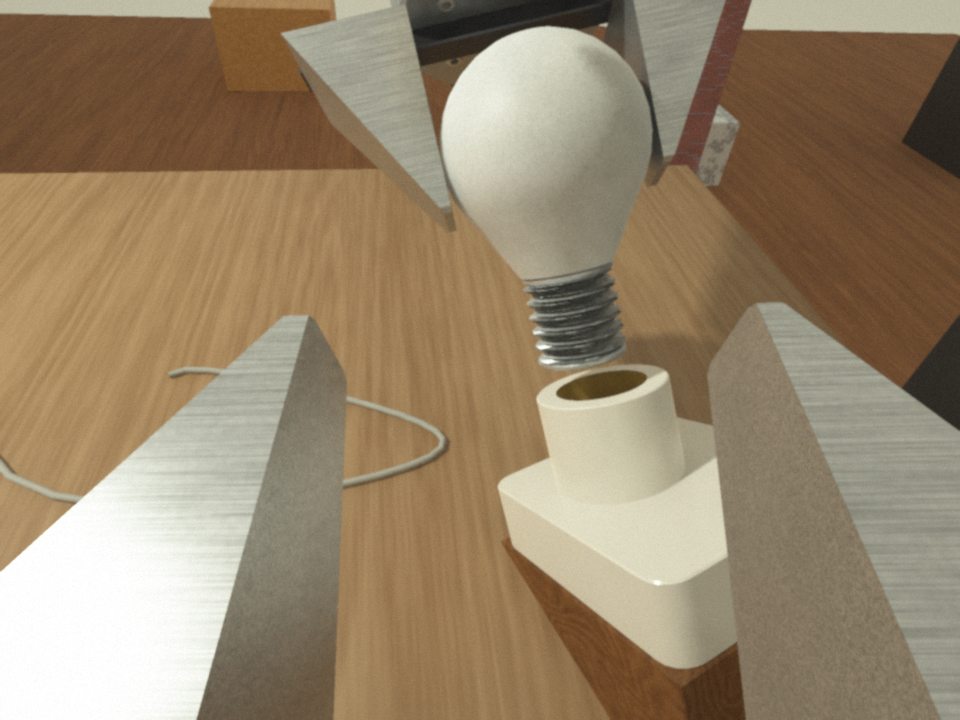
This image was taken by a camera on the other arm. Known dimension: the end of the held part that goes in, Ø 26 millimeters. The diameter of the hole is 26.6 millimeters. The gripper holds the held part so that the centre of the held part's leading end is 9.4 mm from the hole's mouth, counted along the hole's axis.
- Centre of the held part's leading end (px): (582, 357)
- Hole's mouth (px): (600, 384)
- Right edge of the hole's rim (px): (646, 375)
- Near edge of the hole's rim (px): (604, 398)
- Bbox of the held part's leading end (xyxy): [542, 345, 624, 371]
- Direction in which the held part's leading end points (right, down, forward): [0.22, 0.95, 0.23]
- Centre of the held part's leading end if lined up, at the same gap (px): (594, 353)
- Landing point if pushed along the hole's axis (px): (589, 388)
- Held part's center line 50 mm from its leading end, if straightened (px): (545, 181)

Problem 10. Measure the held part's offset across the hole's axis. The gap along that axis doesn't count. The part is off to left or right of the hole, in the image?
Left

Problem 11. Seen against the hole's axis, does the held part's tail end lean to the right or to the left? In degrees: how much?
Right, 1°

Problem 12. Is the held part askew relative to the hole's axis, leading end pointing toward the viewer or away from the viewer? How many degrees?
Away, 2°

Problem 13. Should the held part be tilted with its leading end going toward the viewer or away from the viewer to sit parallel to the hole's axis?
Toward
